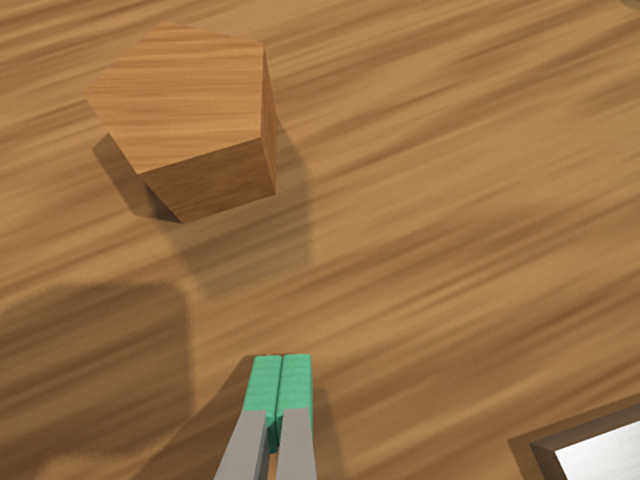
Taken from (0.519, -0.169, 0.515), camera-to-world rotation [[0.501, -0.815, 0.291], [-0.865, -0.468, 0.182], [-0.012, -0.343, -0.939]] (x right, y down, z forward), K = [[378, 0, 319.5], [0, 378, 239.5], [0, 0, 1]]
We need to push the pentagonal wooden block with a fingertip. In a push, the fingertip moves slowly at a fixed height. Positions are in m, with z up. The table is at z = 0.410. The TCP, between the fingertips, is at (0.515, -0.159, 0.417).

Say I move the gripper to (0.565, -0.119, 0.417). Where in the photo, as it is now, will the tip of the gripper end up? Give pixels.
(258, 151)

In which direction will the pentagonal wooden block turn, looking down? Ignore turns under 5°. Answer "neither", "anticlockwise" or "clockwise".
anticlockwise

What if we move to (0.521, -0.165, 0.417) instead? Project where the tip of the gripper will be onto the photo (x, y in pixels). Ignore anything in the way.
(317, 362)
